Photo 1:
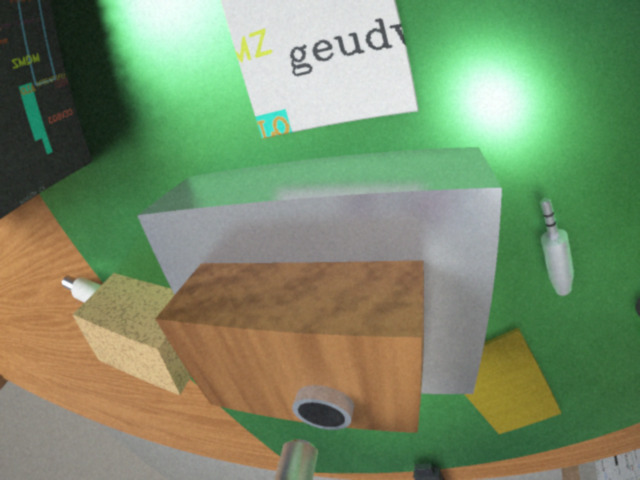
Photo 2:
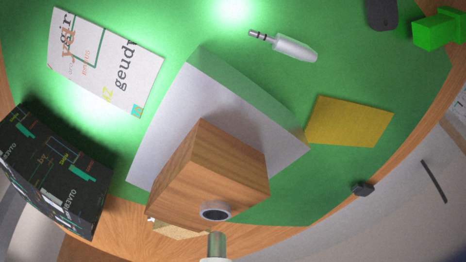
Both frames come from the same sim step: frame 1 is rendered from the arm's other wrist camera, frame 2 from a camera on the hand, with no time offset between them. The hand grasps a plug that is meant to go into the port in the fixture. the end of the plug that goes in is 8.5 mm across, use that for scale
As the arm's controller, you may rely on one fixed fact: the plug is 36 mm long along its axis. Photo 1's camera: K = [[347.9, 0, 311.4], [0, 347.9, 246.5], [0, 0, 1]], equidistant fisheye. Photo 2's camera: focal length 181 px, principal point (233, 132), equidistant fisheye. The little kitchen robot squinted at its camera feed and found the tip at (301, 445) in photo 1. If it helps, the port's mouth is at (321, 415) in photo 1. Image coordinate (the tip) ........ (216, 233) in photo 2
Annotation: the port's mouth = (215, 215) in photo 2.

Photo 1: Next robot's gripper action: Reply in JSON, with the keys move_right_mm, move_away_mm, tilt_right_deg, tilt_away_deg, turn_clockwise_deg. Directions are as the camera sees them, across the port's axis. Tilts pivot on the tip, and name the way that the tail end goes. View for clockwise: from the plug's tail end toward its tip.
{"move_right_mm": 2.3, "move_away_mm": -4.6, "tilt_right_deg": -5, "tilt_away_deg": 4, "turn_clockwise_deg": 0}
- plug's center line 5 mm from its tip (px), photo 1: (297, 462)
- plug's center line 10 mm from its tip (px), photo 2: (216, 253)
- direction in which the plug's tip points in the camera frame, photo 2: [-0.03, -0.56, 0.83]
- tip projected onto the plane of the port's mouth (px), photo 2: (217, 219)
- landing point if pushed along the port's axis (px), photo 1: (309, 420)
